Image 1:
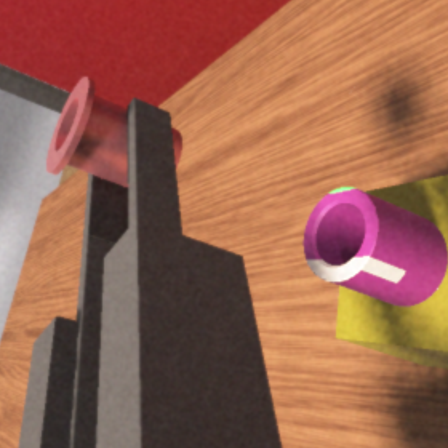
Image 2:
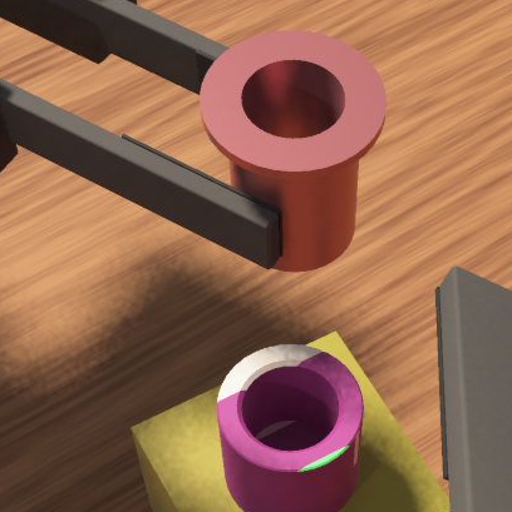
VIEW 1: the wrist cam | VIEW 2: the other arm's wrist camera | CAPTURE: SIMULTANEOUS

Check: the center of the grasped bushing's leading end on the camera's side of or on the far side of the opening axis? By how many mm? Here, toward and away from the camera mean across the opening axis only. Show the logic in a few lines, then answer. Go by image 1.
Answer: Image 1: leading end at (163, 162), opening at (337, 232)
Image 2: leading end at (294, 222), opening at (290, 405)
Let g be the gap along the axis, d the offset away from image 1's camera, and s the offset downward in image 1
s ≈ -0.5 mm
In image 1 it looks 52.1 mm out along the axis: 0.74 g + 0.67 d = 52.1
In image 2 it looks 1.4 mm across the axis (right is positive): 0.99 d - 0.12 s = 1.4
Solving: g = 69.2 mm, d = 1.4 mm
So: Far side, 1.4 mm
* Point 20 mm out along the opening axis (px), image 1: (291, 214)
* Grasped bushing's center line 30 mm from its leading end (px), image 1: (73, 126)
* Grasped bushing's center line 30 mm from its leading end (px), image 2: (293, 107)
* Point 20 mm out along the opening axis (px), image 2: (289, 360)
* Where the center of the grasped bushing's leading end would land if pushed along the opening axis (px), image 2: (296, 406)
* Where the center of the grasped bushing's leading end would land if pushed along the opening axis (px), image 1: (334, 230)
